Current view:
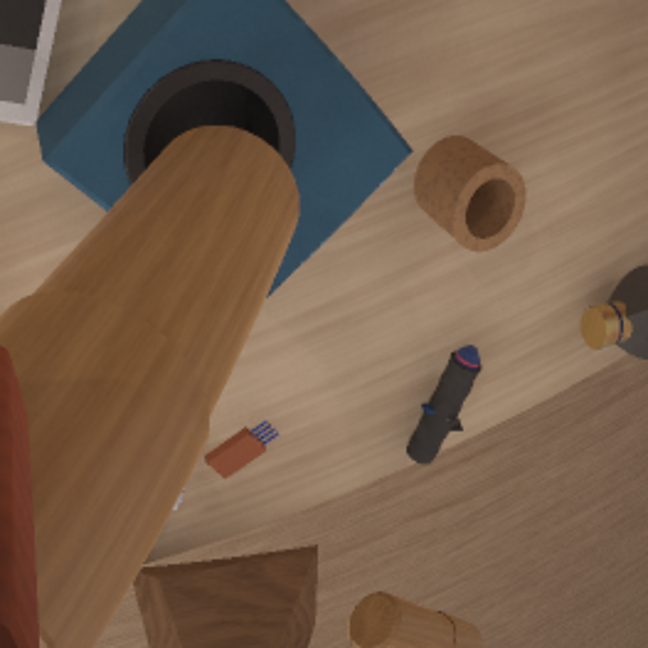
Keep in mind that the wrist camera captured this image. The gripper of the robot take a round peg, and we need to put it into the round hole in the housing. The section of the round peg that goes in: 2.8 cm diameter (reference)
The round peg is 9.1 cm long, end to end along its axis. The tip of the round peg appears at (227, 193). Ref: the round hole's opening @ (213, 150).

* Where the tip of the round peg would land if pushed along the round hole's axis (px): (210, 169)
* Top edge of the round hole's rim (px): (221, 80)
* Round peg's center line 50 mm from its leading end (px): (117, 360)
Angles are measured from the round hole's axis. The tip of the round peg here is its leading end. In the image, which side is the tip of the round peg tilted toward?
Right
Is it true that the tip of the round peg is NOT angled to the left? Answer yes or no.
yes
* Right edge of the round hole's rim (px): (278, 153)
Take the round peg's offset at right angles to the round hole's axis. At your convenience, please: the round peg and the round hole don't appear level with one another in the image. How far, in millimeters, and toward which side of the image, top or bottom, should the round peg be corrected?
Toward the top, 4.2 mm
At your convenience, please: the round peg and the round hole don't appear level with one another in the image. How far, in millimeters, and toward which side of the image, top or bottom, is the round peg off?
Toward the bottom, 4.2 mm
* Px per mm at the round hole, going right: 4.8
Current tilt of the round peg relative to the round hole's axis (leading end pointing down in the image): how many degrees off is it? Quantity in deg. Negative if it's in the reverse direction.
-7.3
